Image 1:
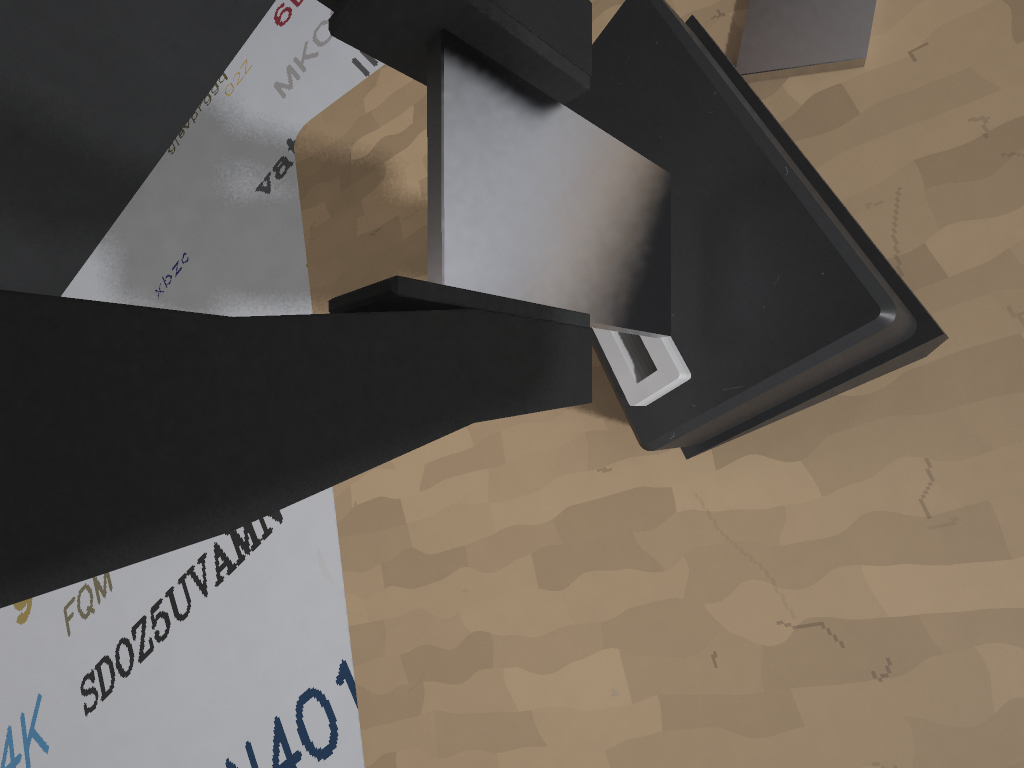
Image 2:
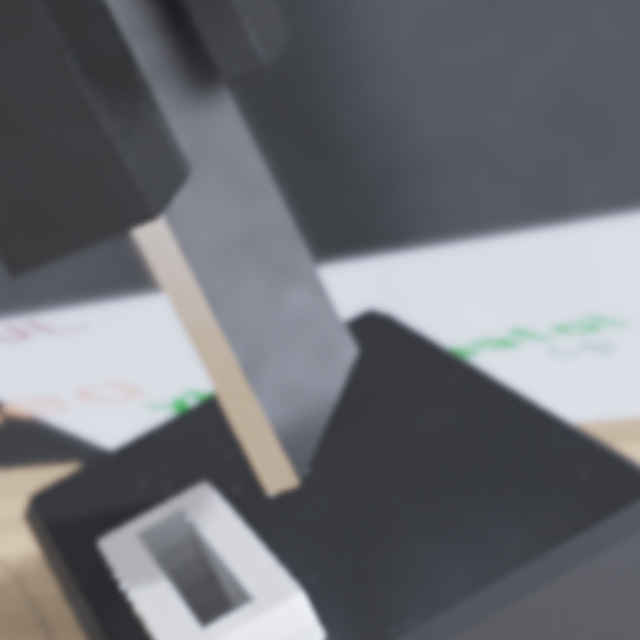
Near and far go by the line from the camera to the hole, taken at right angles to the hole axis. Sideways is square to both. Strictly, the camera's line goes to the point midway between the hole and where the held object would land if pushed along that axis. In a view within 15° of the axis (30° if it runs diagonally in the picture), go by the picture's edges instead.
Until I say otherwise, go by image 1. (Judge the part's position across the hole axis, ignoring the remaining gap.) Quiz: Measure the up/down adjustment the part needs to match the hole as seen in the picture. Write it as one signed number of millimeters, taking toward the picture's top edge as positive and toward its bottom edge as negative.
-12.9 mm
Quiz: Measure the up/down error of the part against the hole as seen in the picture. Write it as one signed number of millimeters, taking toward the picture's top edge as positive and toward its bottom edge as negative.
+12.9 mm
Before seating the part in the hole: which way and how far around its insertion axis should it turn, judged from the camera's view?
counterclockwise 29°
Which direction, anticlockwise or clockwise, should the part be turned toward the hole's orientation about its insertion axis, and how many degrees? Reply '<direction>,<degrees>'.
anticlockwise,29
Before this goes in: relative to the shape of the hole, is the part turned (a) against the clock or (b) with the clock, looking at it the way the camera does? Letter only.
b
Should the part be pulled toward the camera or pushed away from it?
pushed
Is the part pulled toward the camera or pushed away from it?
pulled
